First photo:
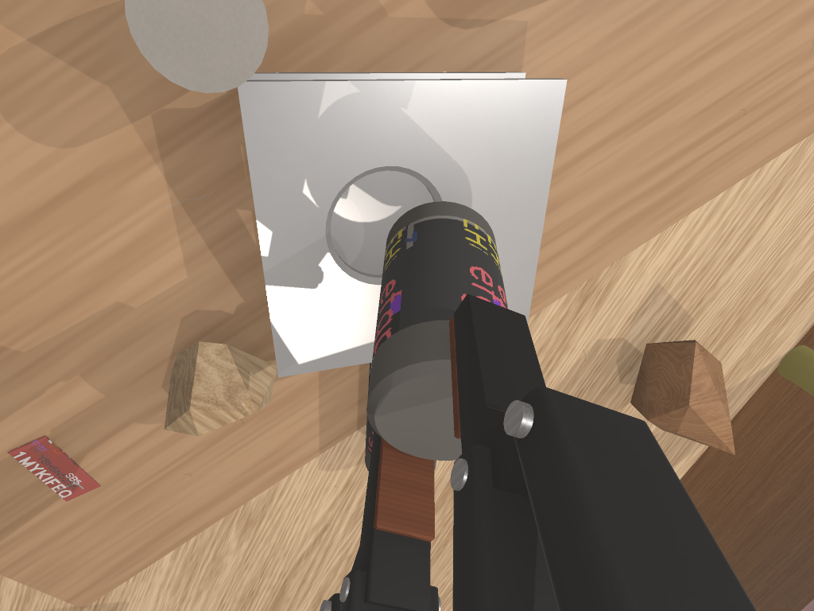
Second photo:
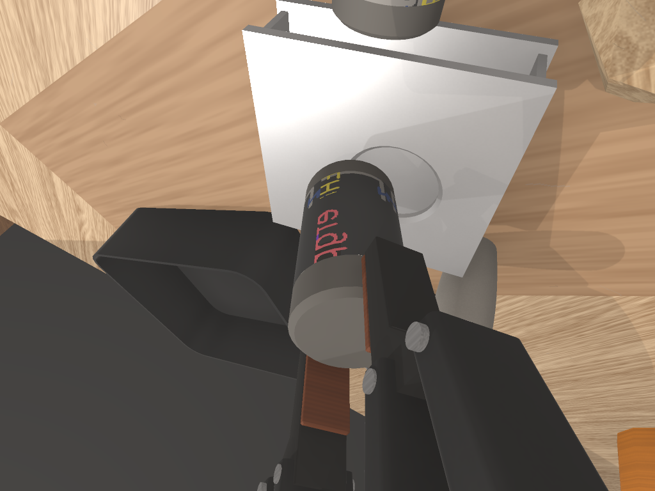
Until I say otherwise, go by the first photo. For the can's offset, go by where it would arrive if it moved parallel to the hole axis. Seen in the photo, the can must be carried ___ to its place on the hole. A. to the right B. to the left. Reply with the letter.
B
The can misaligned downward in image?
Yes
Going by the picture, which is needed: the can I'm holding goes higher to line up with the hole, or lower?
higher
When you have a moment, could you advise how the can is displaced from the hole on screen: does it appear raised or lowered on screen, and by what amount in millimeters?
Lowered, 3.0 mm
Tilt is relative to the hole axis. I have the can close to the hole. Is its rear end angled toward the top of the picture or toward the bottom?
Bottom
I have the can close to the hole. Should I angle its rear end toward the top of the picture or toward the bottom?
Top
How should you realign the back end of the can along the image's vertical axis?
Tilt it up
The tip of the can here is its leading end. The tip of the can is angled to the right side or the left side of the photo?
It is angled to the right side.
